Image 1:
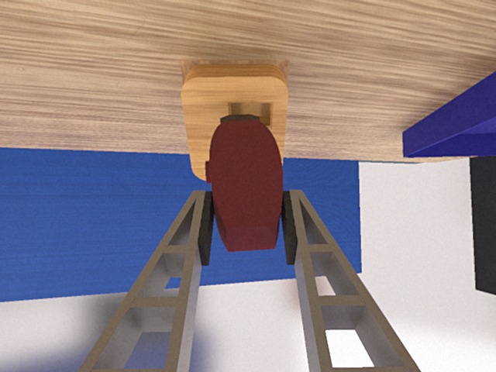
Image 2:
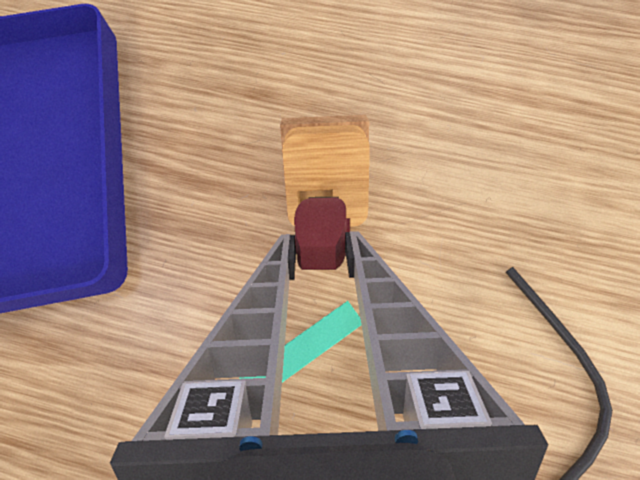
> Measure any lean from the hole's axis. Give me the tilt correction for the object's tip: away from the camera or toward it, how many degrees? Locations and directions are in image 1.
Away from the camera, 3°
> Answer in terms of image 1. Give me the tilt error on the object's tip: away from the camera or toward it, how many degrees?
Toward the camera, 3°
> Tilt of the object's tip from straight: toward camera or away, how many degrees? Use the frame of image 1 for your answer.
Toward, 3°
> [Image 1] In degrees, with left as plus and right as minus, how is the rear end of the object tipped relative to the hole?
-4°
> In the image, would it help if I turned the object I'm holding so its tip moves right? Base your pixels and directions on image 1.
Yes
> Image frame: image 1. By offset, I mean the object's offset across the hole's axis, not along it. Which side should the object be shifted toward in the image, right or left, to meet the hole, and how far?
Right, 5.3 mm
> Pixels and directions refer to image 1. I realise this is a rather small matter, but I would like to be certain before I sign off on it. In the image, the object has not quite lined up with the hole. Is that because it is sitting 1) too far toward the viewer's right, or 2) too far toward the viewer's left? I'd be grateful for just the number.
2
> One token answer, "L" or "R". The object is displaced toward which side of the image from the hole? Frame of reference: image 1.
L
